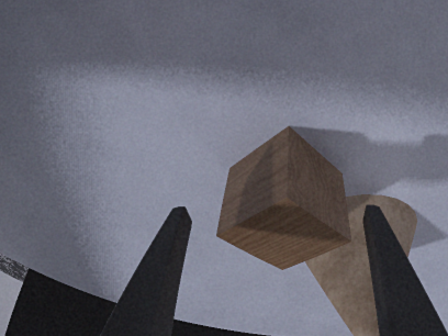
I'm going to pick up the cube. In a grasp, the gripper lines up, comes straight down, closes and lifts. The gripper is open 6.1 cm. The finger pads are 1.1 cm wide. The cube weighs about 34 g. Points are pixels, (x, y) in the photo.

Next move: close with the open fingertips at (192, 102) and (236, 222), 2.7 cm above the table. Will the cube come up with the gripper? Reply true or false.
false
